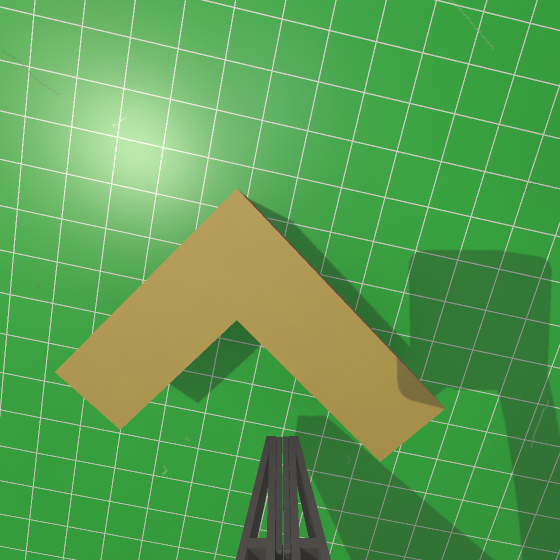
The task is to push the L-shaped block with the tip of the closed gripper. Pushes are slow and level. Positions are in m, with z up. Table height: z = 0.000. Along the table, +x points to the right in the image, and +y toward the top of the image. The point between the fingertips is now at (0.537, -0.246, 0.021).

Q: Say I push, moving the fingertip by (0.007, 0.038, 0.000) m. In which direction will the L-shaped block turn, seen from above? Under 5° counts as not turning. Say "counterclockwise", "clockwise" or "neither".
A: counterclockwise

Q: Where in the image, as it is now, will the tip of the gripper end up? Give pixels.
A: (307, 328)
